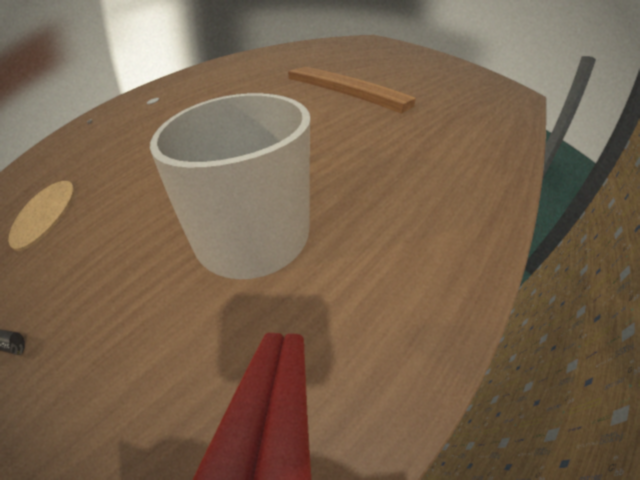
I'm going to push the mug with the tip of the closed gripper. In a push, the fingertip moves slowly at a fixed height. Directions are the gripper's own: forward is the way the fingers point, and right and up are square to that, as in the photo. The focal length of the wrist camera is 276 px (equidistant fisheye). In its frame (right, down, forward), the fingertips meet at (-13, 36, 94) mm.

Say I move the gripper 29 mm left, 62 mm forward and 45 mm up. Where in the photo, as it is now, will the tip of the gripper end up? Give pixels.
(243, 197)

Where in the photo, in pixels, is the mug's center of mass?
(239, 184)

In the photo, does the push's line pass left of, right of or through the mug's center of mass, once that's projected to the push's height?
Through it

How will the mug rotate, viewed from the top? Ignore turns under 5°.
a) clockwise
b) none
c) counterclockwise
b
